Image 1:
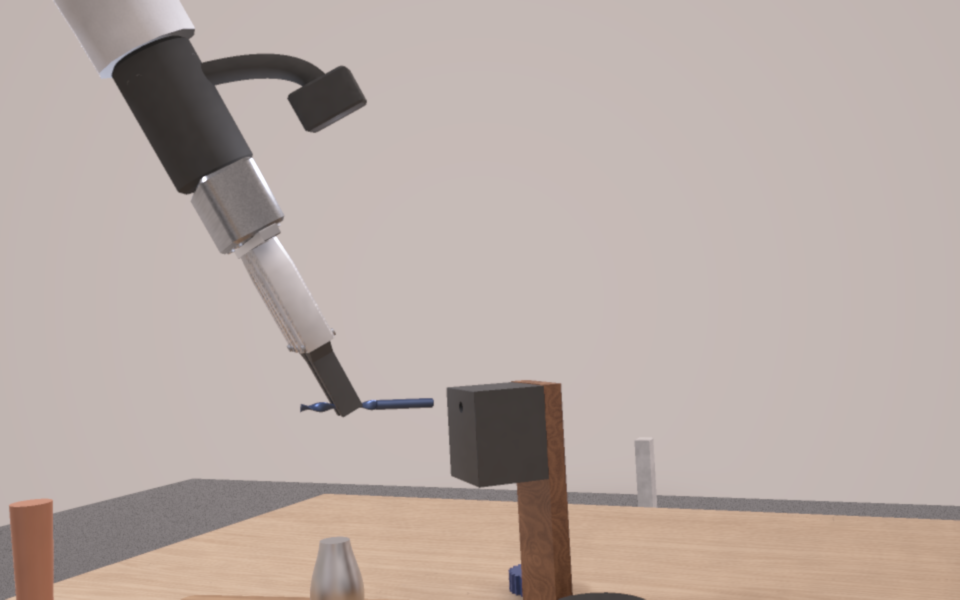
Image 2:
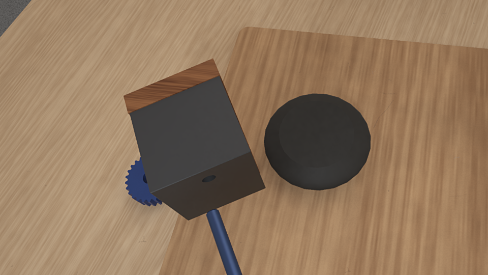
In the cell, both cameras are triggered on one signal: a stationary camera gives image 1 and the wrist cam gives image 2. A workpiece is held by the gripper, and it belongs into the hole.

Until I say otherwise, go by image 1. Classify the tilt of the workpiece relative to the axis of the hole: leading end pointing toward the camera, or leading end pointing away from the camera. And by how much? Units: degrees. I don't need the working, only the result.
away, 2°
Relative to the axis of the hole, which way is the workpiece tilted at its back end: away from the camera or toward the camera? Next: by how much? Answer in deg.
toward, 2°
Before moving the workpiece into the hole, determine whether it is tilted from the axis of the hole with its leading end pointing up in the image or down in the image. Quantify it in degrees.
down, 3°
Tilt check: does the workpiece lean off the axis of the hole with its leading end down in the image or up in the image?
down
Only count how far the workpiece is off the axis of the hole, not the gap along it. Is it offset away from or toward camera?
Away
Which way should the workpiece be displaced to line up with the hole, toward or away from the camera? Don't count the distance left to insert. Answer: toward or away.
toward
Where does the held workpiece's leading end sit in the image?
x=432, y=402
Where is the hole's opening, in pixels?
x=461, y=407
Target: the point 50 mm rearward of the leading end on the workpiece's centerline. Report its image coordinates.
x=354, y=405
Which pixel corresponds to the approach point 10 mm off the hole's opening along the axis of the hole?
x=445, y=408
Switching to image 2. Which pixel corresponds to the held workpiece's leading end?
x=212, y=211
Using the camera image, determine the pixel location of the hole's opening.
x=209, y=178
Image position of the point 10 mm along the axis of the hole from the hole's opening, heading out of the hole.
x=215, y=197
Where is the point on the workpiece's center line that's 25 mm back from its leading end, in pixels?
x=230, y=264
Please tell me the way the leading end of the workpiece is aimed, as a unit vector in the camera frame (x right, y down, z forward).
[-0.36, -0.79, 0.50]
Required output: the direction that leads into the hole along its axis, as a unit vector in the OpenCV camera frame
[-0.34, -0.82, 0.46]
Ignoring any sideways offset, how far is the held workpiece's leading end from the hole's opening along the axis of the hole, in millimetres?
17.3 mm
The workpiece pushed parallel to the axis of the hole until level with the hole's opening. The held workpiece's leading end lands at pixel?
x=201, y=178
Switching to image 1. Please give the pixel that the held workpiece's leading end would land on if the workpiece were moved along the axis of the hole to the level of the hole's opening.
x=458, y=400
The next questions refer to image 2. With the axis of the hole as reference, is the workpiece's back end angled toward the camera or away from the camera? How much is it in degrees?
toward, 3°
